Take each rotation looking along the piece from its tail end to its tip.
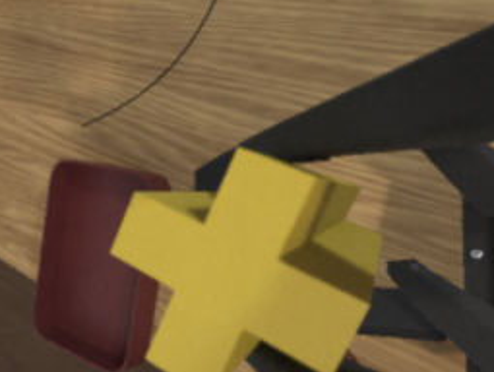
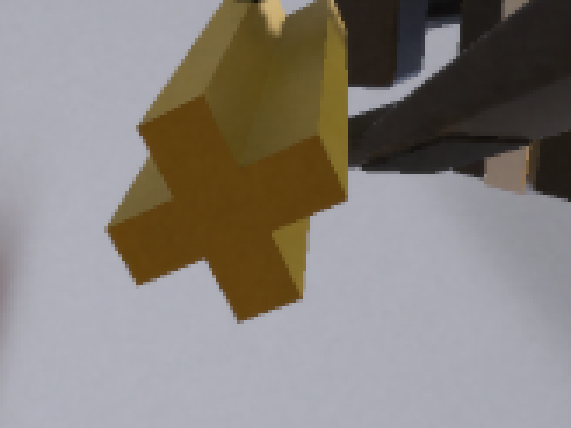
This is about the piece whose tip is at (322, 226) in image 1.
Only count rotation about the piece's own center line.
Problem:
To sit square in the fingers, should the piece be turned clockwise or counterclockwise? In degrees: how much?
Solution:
counterclockwise, 23.8°
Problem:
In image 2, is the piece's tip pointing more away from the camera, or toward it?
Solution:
toward
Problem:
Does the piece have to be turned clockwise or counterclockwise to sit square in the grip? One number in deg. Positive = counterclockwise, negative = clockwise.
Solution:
23.8
